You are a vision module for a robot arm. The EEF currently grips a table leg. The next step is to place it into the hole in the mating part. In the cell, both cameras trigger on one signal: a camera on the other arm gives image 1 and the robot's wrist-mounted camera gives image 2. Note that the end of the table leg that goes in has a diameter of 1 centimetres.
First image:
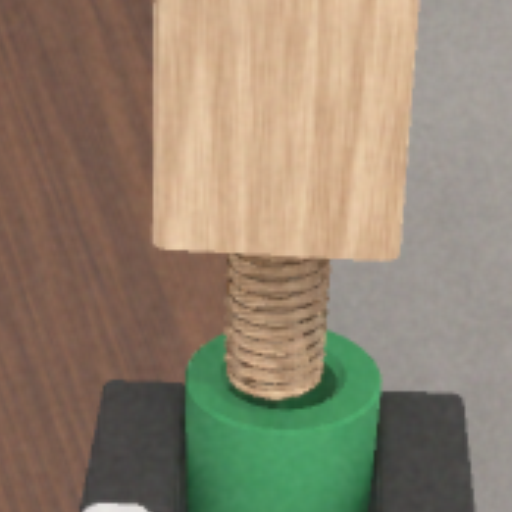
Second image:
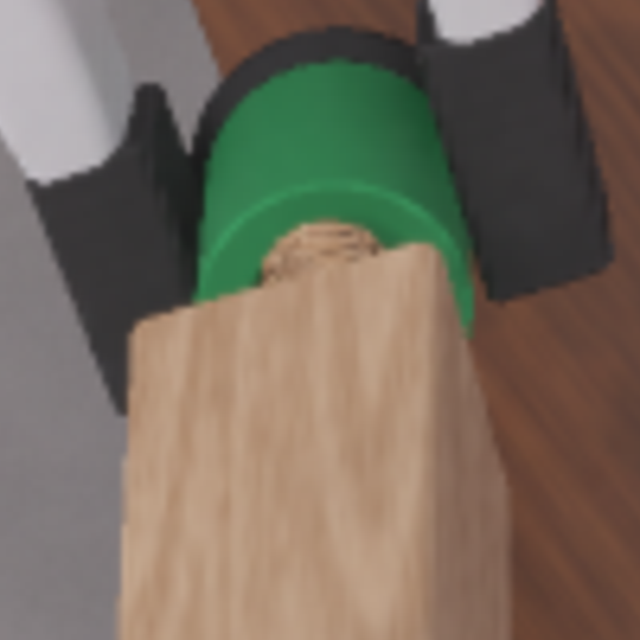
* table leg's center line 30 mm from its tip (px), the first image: (286, 74)
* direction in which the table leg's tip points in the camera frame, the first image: [-0.01, 0.75, 0.66]
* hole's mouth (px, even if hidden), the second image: (333, 316)
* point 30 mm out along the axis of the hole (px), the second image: (329, 544)

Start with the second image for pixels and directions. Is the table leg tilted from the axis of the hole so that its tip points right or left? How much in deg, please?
0°

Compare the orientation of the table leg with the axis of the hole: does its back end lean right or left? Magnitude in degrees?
0°
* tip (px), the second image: (328, 282)
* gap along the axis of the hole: 2.7 mm
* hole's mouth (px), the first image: (283, 373)
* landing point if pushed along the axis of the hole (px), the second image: (328, 263)

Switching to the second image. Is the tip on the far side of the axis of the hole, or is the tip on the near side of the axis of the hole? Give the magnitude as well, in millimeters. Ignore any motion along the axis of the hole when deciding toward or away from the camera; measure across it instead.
near side, 4.1 mm
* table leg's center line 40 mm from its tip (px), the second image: (319, 603)
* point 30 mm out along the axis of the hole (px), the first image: (295, 88)
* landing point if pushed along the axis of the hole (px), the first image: (273, 395)
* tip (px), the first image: (273, 372)

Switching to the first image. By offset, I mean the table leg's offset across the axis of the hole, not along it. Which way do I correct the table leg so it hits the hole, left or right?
right

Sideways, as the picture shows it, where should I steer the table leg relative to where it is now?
Further right

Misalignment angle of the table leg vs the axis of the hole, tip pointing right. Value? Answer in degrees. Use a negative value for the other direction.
0
